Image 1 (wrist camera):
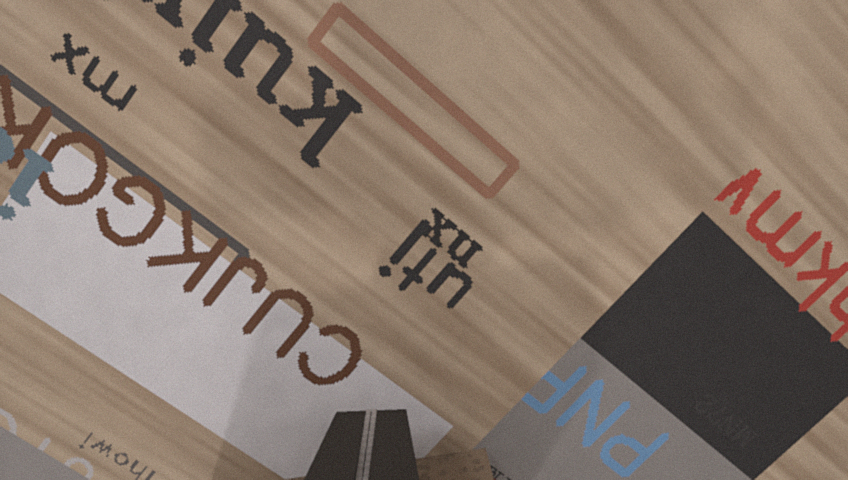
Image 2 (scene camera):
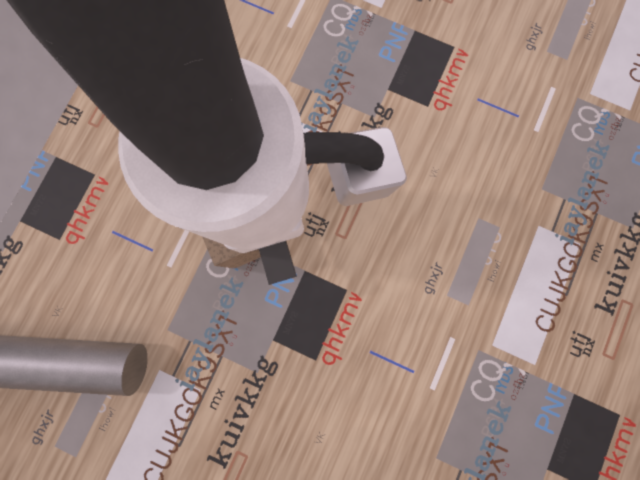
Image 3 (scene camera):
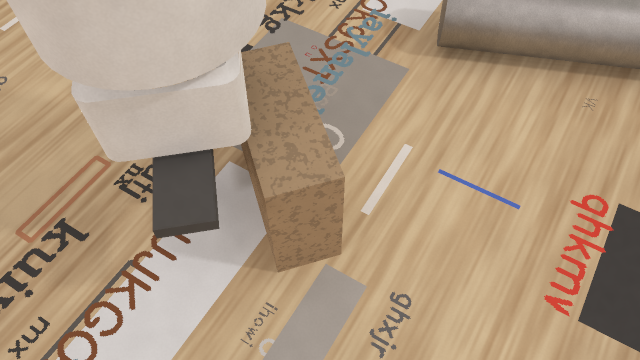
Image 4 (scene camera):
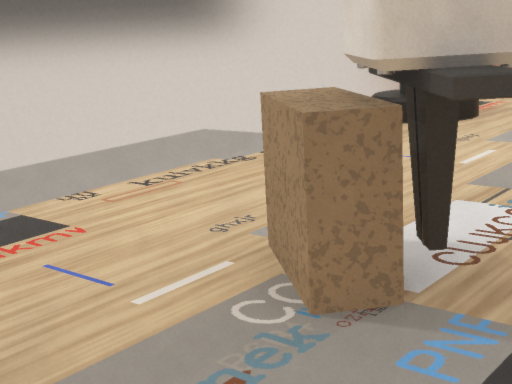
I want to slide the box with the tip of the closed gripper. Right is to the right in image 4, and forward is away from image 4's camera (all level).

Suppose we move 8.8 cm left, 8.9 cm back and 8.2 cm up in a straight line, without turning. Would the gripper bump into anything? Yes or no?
Yes
